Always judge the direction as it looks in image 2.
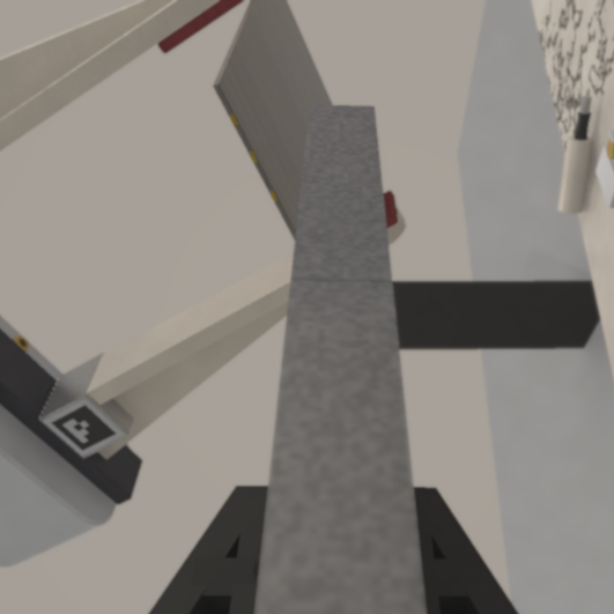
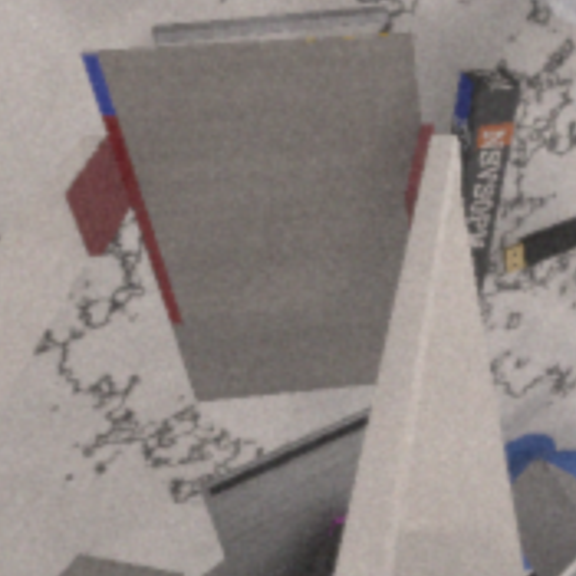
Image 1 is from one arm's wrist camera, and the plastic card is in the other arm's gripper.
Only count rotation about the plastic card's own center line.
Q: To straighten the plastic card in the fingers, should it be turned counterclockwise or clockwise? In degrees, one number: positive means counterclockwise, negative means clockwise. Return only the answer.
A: -8.2
